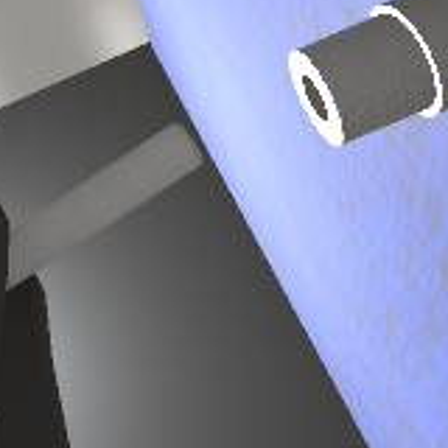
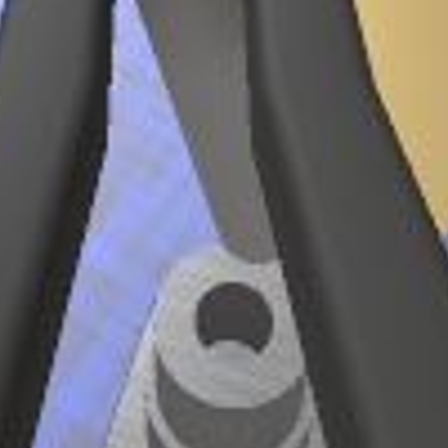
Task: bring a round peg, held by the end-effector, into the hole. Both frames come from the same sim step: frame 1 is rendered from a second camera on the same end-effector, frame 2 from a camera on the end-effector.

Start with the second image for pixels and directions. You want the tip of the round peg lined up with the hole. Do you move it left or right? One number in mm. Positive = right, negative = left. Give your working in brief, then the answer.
Tip at (261, 226), hole at (233, 321)
Gap along the axis ≈ 32.3 mm
Pushed straight in, it lands at (252, 326)
Its miss has a component of 19.3 px right
Scale that way ≈ 6.2 px/mm
Offset = 19.3 / 6.2 = 3.1 mm
=> -3.1
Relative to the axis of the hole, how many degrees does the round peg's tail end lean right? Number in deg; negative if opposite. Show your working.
Tip at (261, 226)
50 mm back along its center line: (197, 15)
If it were straight, that would be at (280, 10)
The difference has a component of 83.1 px left
At about 8.54 px/mm, that's 83.1 / 8.54 = 9.7 mm
Its tail end leans asin(9.7 / 50) = 11° that way, so its tip points right
=> -11
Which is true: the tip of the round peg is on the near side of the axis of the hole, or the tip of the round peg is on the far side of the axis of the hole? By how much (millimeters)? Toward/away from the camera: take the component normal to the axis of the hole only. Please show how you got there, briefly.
The second image: tip at (261, 226), hole at (233, 321)
The first image: tip at (192, 140), hole at (314, 98)
Let g be the gap along the axis, d the offset away from the second image's camera, and s the offset to the right in the second image
s ≈ 3.1 mm
In the second image it looks 12.6 mm out along the axis: 0.41 g + 0.91 d - 0.02 s = 12.6
In the first image it looks 30.6 mm out along the axis: 0.97 g + 0.22 d - 0.14 s = 30.6
Solving: g = 32.1 mm, d = -0.6 mm
=> 0.6 mm to the near side
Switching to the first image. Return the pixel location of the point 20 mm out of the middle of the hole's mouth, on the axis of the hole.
(240, 130)
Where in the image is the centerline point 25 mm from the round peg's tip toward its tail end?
(110, 194)
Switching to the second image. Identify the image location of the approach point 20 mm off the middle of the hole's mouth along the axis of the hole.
(237, 261)
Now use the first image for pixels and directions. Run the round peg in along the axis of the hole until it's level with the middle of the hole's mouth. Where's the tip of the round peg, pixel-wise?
(312, 89)
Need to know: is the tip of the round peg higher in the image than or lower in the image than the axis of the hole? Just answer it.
Higher
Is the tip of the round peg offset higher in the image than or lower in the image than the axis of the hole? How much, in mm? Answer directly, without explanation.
2.4 mm higher
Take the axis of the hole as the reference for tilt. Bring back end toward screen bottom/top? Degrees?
Toward screen top, 10°
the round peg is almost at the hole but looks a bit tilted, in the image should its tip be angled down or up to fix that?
its tip should be angled down.
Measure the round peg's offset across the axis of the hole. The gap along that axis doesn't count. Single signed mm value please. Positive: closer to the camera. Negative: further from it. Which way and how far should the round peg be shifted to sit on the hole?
-2.1
